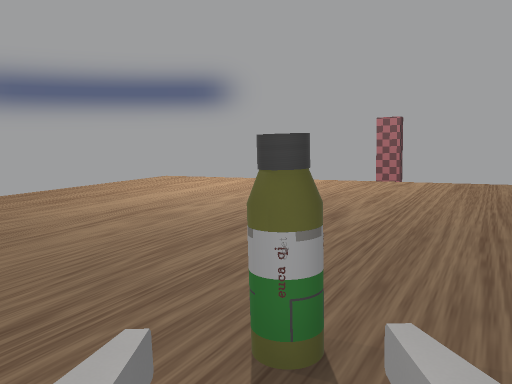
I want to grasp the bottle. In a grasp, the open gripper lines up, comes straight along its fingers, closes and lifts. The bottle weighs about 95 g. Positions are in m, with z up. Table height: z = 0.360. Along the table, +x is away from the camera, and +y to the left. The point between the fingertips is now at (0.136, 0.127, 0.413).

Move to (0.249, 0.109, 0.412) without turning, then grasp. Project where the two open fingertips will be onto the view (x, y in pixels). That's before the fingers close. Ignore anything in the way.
(233, 252) and (353, 249)

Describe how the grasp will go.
It's held firmly, and lifts cleanly.
